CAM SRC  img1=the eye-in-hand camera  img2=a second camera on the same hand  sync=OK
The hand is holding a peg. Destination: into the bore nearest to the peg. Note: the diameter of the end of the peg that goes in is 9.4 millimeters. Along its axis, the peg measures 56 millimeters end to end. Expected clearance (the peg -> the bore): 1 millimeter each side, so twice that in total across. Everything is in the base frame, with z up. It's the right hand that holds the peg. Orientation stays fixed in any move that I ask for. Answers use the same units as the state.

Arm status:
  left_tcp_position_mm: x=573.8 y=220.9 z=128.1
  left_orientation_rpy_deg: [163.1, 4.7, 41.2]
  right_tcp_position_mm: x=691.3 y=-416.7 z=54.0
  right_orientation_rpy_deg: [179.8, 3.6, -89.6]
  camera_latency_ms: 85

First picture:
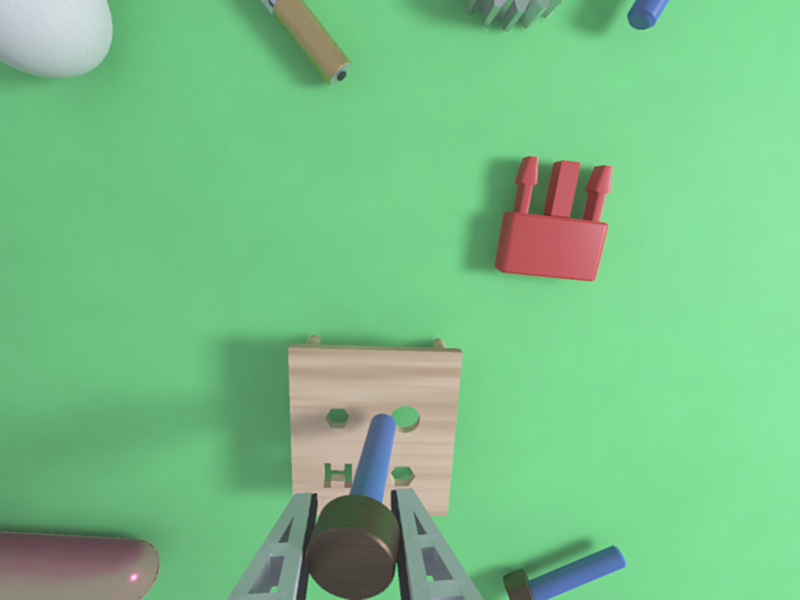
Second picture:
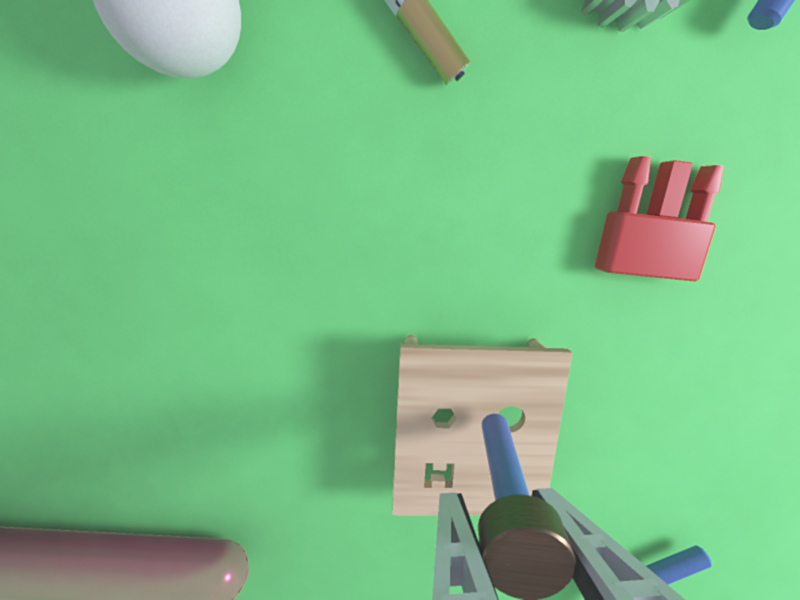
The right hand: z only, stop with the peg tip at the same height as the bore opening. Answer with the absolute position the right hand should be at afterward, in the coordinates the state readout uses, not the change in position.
x=691.3 y=-416.7 z=47.9
